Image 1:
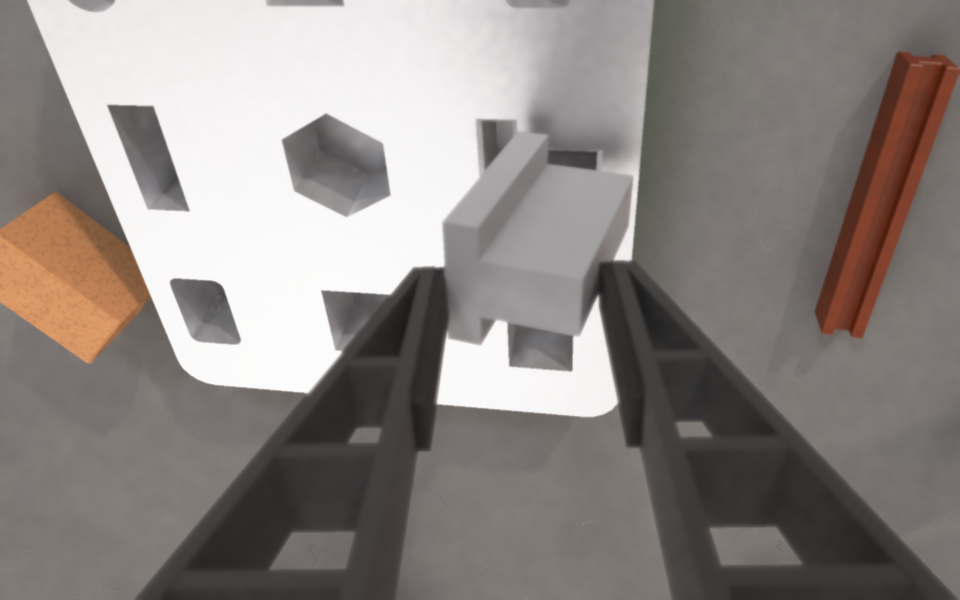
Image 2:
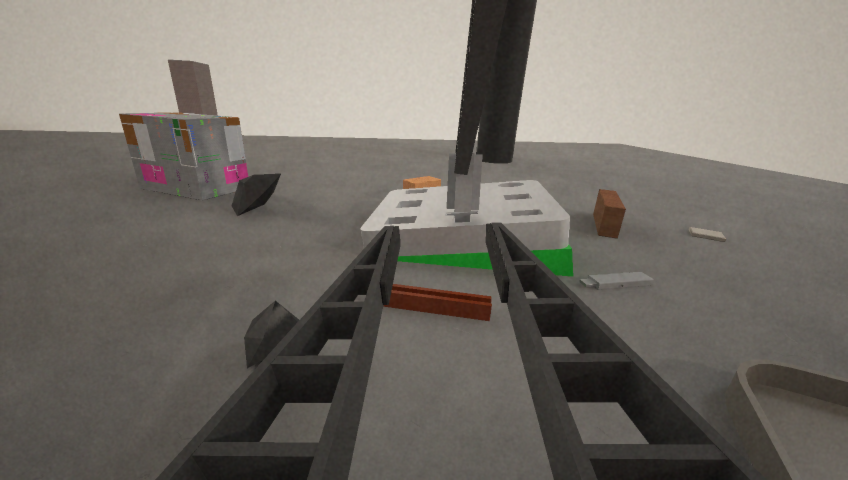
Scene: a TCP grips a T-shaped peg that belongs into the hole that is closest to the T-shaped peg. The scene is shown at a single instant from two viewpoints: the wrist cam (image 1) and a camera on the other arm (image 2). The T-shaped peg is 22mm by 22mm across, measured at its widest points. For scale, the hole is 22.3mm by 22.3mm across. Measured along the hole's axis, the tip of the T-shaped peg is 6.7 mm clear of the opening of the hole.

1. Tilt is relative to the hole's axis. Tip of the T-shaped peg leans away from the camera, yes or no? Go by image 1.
Yes
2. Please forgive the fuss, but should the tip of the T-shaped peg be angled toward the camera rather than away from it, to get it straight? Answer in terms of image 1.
Yes
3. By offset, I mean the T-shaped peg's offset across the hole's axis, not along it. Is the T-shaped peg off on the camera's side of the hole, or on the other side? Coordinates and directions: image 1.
the camera's side
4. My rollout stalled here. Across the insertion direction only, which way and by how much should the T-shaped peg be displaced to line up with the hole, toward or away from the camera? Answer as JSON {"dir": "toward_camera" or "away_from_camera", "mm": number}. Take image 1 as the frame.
{"dir": "away_from_camera", "mm": 1.7}
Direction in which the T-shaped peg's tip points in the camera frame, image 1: [0.35, -0.53, 0.77]
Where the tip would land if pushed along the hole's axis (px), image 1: (576, 174)
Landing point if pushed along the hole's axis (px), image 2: (463, 219)
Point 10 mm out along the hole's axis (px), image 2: (461, 202)
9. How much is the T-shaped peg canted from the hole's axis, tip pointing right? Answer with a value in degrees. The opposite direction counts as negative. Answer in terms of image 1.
11.7
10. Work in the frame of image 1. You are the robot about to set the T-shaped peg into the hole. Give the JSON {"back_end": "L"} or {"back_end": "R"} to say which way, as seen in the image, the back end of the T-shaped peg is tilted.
{"back_end": "L"}
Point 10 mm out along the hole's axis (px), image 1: (533, 204)
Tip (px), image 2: (462, 210)
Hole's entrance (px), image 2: (462, 216)
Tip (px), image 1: (573, 193)
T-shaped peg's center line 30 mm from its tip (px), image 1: (524, 273)
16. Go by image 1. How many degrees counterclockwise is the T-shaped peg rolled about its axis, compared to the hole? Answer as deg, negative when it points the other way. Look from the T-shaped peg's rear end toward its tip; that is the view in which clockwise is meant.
-0.2
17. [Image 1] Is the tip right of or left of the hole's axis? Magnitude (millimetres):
Right, 7.1 mm
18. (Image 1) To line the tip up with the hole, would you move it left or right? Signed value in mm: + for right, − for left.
-7.1
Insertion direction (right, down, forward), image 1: [0.16, -0.65, 0.75]
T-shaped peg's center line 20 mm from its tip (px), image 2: (464, 179)
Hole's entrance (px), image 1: (539, 176)
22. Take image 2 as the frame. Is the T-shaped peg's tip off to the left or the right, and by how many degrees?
The left, 6.6°
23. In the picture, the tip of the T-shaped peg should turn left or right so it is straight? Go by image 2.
right
